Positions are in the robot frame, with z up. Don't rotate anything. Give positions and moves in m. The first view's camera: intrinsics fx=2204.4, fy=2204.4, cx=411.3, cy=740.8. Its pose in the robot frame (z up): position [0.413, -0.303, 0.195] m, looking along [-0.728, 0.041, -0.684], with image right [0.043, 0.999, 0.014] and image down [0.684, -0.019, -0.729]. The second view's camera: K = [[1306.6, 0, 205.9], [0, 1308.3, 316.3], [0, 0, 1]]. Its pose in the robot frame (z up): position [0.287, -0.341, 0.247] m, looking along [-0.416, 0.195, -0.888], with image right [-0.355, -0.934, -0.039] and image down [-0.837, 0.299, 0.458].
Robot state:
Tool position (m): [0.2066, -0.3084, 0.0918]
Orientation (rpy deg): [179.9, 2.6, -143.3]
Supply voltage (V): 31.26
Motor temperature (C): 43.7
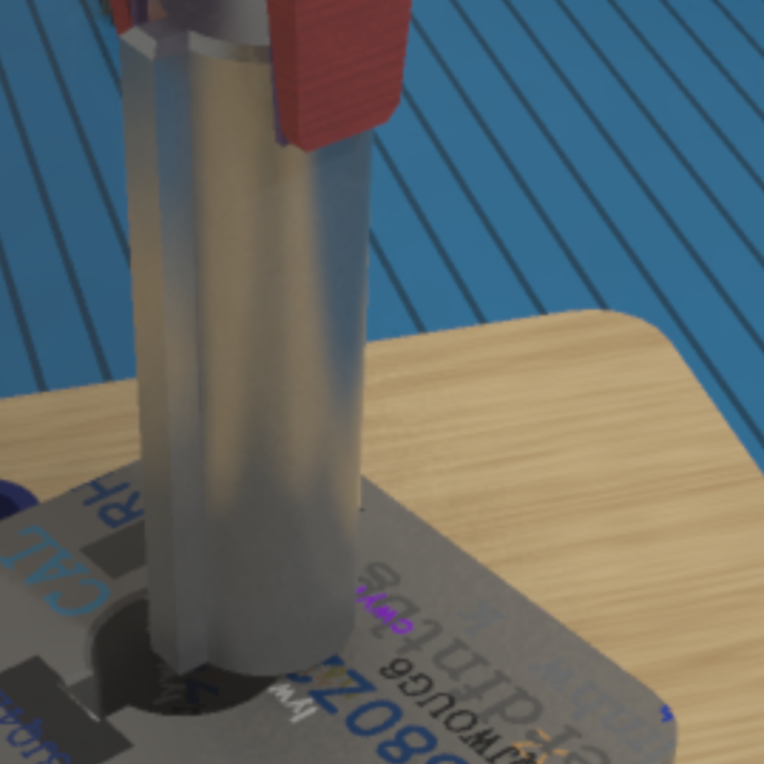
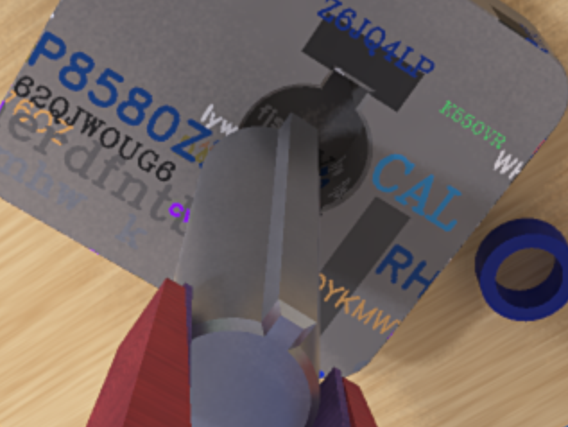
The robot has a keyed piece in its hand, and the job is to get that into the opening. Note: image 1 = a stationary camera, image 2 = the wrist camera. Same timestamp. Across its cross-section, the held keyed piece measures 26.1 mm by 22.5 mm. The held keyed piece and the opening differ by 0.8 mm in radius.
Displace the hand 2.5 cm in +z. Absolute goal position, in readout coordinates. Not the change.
[0.2066, -0.3084, 0.1168]
